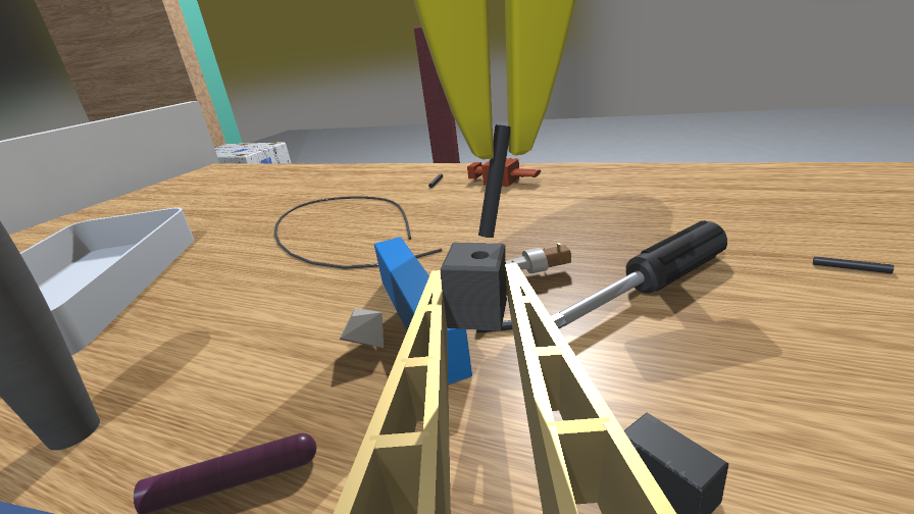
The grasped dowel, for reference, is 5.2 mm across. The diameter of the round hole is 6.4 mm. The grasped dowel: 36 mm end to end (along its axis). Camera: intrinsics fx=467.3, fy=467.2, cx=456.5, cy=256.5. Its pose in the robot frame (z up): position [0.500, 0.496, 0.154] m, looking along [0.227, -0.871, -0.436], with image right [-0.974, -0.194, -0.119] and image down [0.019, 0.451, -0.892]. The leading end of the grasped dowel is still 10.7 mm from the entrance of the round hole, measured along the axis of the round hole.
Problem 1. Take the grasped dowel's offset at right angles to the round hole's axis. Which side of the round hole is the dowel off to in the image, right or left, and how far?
Right, 2 mm

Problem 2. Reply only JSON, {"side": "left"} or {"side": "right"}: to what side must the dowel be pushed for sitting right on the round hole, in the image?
{"side": "left"}

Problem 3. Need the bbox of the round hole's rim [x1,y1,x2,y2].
[471, 251, 488, 259]

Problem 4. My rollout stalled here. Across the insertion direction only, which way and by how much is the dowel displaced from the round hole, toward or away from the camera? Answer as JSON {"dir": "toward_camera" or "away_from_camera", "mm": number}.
{"dir": "toward_camera", "mm": 7}

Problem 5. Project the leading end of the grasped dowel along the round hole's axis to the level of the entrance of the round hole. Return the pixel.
(487, 264)

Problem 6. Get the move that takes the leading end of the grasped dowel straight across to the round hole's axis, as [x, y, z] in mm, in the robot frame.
[3.6, -6.8, 0.2]

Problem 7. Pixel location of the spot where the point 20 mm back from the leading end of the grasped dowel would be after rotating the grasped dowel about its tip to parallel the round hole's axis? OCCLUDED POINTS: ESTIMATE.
(483, 178)

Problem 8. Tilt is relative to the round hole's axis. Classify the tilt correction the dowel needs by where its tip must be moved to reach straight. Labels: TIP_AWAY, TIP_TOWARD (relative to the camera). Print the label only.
TIP_AWAY

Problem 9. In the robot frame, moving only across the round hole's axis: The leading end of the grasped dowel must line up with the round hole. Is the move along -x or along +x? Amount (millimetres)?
4 mm +x

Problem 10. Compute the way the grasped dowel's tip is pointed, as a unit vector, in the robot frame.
[0.20, 0.28, -0.94]

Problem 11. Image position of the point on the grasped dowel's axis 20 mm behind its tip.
(495, 176)

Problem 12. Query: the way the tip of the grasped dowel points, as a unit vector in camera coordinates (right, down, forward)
[-0.14, 0.97, 0.21]

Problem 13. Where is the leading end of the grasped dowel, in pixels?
(485, 236)

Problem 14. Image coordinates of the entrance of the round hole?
(479, 254)

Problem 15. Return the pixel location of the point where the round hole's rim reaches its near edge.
(480, 259)

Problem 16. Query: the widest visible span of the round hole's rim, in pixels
18

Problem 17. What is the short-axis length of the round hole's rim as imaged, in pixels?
8

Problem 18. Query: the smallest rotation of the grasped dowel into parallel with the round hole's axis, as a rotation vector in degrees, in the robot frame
[-16, 9, -1]
